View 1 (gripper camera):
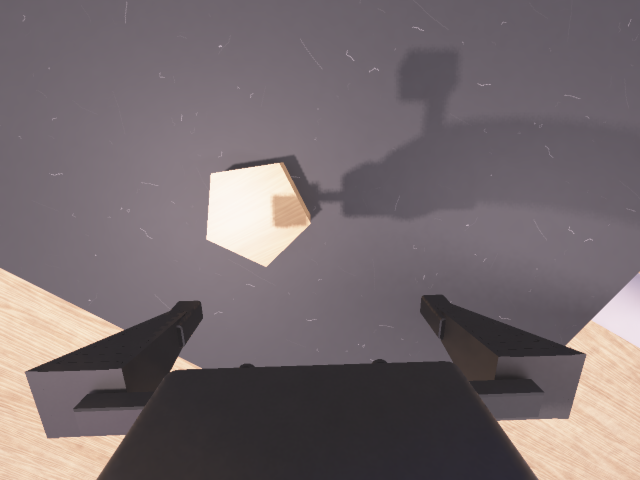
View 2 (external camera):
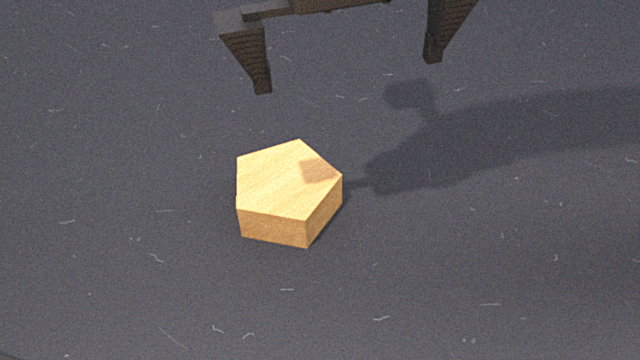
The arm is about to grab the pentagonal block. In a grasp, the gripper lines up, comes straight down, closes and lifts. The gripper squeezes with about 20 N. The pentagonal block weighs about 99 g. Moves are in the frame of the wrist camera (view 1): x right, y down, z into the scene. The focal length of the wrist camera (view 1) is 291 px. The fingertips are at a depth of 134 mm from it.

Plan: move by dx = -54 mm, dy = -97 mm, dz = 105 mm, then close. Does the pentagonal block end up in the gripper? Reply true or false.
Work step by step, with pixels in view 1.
Open fingertips: [188, 160] and [311, 158]
Their height above the table: 15 mm
Way in: clear.
The fingers overlap it by 20 mm from their tips.
They only catch its edge, so the first finger pushes it aside.
Answer: false

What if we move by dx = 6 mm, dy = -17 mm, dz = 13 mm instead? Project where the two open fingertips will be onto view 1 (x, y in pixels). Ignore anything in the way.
[225, 269] and [423, 265]

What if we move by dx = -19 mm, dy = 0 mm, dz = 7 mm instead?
[170, 306] and [377, 300]

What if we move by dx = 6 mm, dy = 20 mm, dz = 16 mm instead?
[227, 341] and [420, 335]

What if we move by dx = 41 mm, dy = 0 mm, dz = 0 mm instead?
[293, 309] and [509, 304]
